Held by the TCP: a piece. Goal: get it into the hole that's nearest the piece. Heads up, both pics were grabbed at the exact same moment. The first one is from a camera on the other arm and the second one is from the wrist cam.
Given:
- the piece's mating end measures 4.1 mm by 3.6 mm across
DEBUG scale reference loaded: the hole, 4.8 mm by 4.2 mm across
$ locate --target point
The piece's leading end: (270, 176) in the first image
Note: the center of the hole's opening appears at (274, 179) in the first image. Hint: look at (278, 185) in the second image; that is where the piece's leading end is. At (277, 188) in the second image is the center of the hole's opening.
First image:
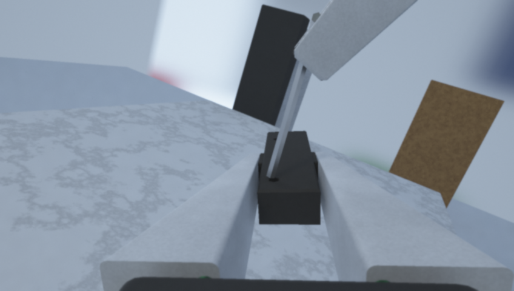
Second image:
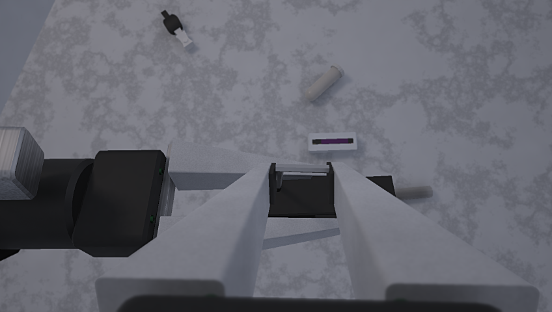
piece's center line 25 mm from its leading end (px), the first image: (286, 122)
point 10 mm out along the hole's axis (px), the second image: (276, 182)
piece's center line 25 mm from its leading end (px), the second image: (278, 180)
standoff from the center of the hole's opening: 1.1 mm
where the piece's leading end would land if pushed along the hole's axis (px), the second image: (278, 186)
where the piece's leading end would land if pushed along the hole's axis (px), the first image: (270, 179)

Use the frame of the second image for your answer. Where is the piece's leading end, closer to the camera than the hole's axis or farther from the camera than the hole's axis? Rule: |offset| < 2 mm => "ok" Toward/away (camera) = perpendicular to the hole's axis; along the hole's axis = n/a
ok

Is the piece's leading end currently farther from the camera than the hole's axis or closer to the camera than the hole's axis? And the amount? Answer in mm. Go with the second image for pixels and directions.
1.5 mm farther

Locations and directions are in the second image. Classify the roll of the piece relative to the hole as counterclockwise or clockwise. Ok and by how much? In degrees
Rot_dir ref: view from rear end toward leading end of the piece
Hard to tell from this view: somewhere between 12° clockwise and 27° counterclockwise. A closer look or another angle would help.

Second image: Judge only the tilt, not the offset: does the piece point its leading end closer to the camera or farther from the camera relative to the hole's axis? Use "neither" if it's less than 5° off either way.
farther

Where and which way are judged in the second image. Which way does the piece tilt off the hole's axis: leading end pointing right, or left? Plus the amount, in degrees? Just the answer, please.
2° left

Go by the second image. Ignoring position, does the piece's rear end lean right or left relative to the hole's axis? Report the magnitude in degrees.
2° right

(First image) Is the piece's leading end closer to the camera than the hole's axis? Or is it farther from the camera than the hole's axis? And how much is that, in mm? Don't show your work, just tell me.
0.5 mm farther

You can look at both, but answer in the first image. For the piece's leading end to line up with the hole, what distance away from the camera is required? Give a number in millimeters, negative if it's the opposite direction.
-0.5
